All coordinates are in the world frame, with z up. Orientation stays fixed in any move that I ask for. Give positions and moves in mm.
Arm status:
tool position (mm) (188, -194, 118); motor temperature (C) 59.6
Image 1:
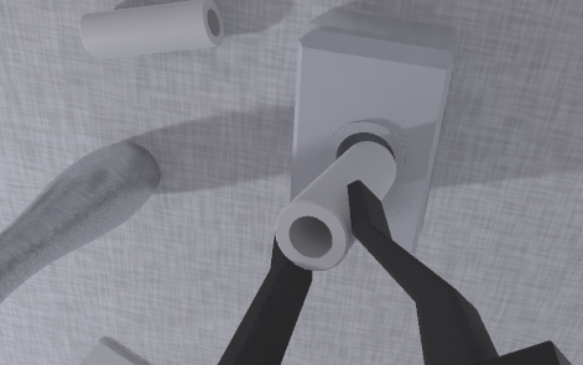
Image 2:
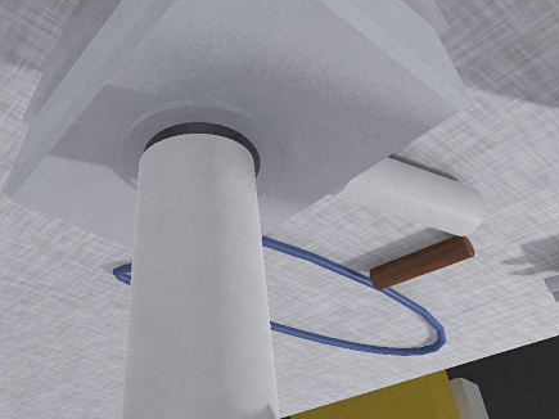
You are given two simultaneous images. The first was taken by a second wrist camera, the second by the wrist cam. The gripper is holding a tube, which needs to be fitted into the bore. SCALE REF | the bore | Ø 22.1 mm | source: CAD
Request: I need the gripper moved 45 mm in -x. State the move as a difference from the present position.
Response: (-45, 0, 0)
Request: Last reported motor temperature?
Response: 59.6 C
